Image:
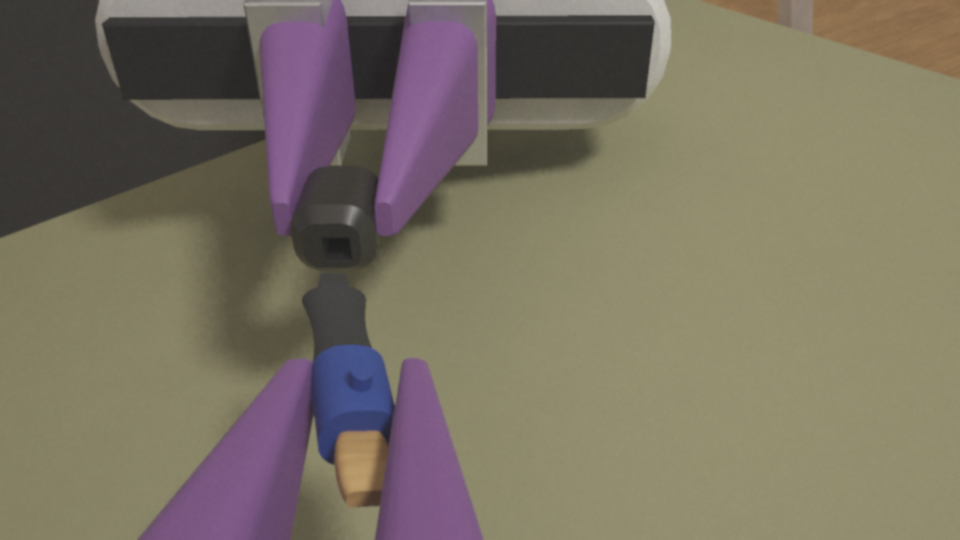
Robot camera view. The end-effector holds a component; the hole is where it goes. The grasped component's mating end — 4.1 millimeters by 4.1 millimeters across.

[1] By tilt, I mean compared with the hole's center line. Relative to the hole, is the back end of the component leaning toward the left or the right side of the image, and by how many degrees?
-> Toward the right side, 13.5 degrees
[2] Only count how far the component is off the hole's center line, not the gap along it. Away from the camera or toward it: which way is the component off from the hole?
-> toward
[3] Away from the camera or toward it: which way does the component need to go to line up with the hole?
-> away
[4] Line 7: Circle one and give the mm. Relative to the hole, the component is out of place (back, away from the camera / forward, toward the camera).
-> Forward, toward the camera, 1 mm
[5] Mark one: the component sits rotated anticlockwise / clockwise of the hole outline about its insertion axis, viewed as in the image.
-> clockwise
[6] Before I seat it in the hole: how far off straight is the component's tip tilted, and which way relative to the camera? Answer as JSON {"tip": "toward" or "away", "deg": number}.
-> {"tip": "away", "deg": 5.6}
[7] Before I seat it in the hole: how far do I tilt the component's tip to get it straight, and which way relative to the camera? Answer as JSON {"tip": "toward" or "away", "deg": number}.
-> {"tip": "toward", "deg": 5.6}
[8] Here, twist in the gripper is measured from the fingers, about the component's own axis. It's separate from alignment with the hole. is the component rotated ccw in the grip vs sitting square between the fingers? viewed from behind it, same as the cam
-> no
